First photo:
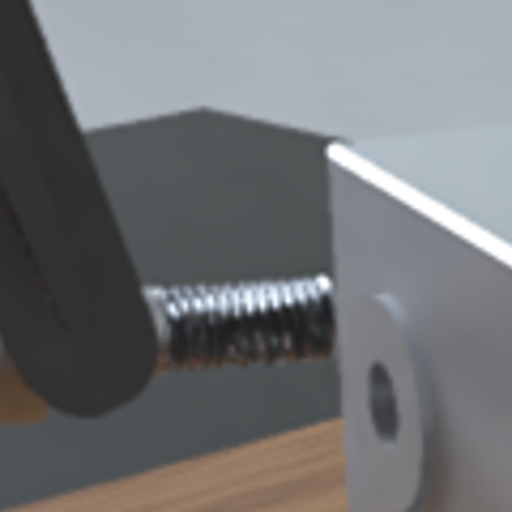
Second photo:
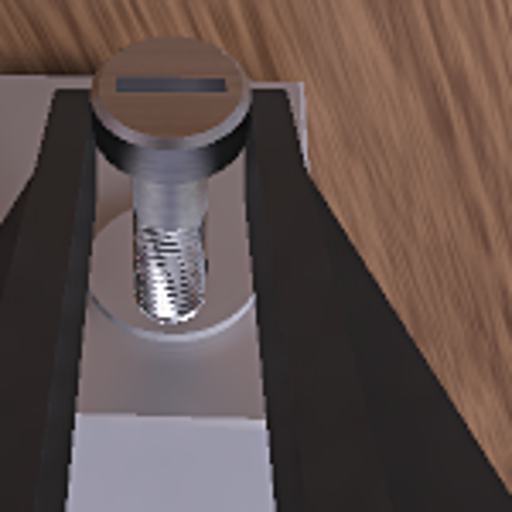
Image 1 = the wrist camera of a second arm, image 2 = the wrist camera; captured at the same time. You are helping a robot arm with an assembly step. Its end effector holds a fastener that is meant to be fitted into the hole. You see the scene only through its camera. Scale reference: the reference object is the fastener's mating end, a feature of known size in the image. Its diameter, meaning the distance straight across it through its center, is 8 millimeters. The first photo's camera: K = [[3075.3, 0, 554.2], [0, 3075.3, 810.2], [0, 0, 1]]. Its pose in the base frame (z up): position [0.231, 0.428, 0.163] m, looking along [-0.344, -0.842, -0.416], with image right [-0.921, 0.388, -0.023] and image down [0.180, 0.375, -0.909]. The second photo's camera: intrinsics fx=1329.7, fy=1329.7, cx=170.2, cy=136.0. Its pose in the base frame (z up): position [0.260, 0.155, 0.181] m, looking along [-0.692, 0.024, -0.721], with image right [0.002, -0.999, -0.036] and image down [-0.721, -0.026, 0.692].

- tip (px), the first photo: [327, 318]
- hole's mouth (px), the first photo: [383, 404]
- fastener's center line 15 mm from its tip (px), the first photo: [173, 329]
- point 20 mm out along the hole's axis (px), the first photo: [182, 433]
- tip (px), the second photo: [169, 296]
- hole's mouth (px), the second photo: [173, 264]
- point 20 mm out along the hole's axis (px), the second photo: [173, 145]
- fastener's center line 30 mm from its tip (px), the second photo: [170, 113]
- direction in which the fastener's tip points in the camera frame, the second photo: [0.00, 0.68, 0.74]
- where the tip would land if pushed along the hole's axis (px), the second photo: [169, 325]
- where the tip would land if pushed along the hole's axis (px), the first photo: [379, 311]
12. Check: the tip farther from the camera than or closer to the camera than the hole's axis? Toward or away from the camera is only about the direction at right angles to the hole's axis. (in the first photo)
closer
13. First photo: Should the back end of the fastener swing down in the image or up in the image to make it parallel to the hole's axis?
down
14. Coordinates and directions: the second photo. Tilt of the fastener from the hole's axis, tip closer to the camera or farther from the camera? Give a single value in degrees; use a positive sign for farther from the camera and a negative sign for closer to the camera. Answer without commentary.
4
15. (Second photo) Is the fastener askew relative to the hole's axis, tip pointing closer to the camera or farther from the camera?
farther
